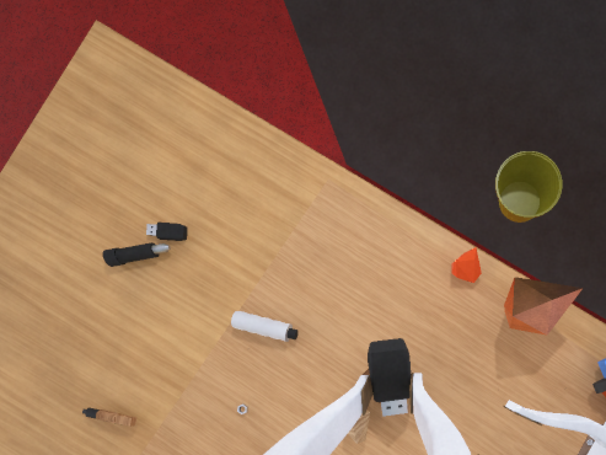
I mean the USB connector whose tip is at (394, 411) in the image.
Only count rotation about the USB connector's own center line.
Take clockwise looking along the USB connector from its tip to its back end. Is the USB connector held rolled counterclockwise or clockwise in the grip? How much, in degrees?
8 degrees clockwise
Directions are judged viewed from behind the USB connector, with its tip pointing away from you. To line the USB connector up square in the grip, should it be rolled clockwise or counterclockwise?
Clockwise
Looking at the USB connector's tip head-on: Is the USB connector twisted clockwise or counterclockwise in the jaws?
Clockwise
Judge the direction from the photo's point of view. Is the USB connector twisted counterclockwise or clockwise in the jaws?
Counterclockwise
